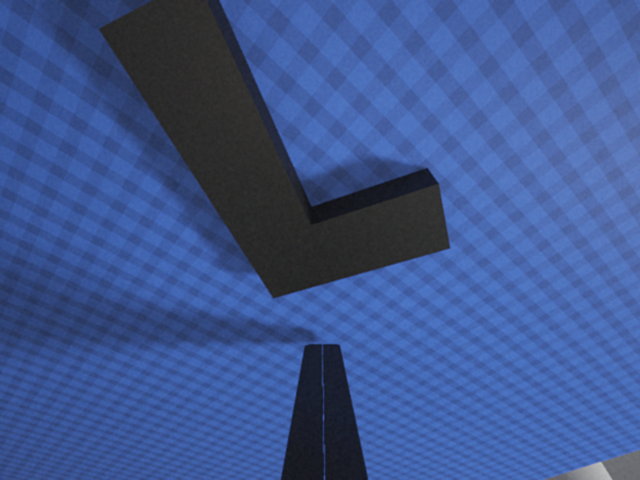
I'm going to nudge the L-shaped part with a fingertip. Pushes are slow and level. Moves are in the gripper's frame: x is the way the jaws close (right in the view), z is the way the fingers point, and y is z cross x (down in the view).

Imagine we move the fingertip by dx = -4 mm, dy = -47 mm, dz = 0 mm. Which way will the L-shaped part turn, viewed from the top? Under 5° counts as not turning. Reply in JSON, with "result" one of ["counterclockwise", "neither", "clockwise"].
{"result": "neither"}

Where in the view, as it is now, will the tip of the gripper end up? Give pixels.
(308, 251)
